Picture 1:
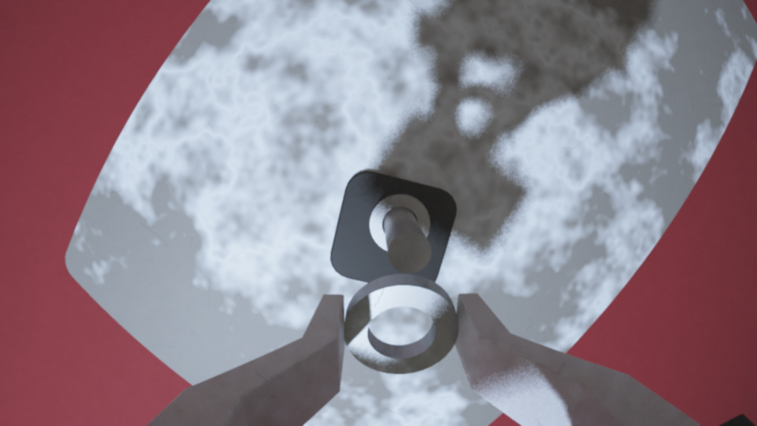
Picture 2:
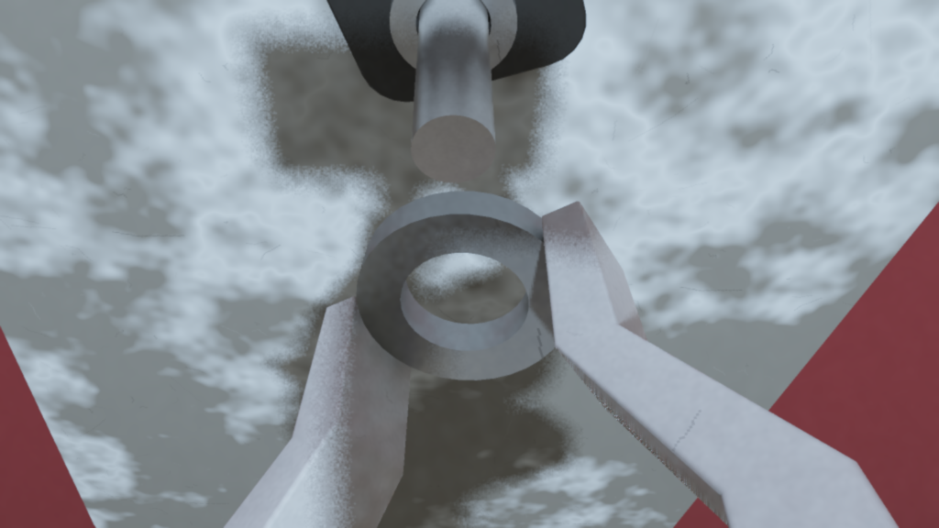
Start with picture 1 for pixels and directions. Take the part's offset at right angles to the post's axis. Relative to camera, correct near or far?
Near
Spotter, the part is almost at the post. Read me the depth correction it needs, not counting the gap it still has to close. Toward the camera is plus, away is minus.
+5 mm
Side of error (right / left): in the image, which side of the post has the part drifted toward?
Left
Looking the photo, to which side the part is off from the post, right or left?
Left
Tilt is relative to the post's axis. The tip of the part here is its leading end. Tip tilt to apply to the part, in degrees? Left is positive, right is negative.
+4°
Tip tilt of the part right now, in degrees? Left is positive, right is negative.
-4°
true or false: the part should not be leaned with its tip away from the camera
false
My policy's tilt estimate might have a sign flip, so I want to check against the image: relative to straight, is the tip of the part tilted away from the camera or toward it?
The tip is tilted toward the camera.
